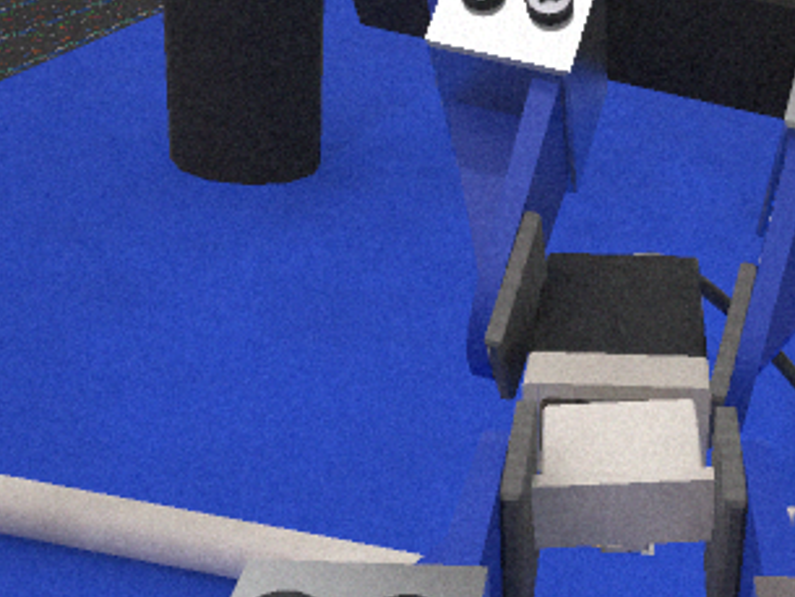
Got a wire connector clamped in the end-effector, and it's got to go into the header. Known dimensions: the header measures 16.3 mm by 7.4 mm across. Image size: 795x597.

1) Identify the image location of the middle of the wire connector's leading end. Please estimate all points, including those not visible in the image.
(620, 427)
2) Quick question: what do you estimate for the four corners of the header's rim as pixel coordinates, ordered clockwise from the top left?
(539, 397), (693, 402), (689, 461), (539, 456)
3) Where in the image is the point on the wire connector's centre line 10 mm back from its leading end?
(622, 483)
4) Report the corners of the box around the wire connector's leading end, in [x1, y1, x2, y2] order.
[543, 397, 694, 457]
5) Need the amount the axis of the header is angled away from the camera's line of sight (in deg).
31.0
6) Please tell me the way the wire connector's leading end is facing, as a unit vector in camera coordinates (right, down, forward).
[-0.02, -0.54, 0.84]
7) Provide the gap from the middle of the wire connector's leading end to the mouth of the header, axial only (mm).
2.1
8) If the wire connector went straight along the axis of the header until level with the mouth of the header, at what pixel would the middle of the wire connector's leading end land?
(620, 417)
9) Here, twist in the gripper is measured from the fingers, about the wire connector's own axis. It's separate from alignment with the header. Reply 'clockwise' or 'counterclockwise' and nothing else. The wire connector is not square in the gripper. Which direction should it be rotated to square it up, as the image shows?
clockwise
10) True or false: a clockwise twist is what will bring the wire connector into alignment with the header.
True
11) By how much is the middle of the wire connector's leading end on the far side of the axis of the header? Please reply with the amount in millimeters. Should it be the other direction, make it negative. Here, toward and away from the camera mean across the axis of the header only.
-1.5
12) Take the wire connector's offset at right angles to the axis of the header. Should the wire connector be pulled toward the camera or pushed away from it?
pushed
